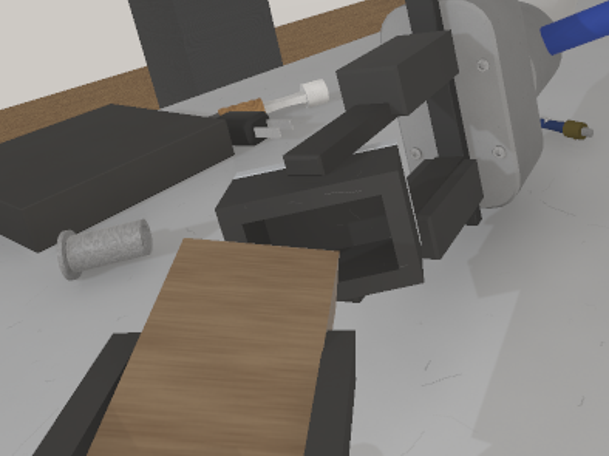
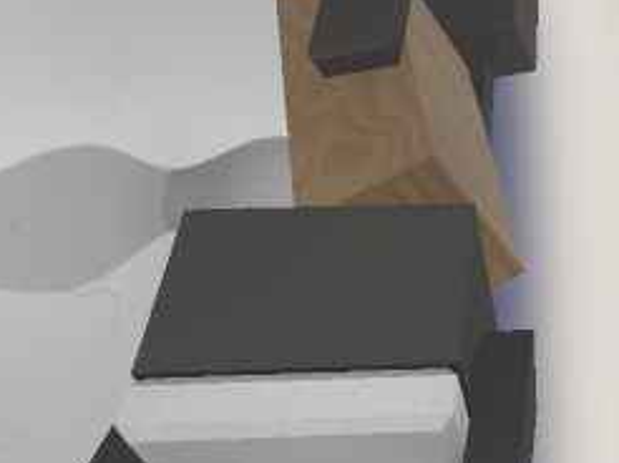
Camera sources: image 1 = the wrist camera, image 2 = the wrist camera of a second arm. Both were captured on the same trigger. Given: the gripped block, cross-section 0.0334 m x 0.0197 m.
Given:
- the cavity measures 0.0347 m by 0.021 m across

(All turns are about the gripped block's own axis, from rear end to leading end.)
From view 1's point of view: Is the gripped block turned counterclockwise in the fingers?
No
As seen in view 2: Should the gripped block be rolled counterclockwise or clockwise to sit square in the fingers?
Clockwise
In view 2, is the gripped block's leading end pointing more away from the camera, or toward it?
Toward
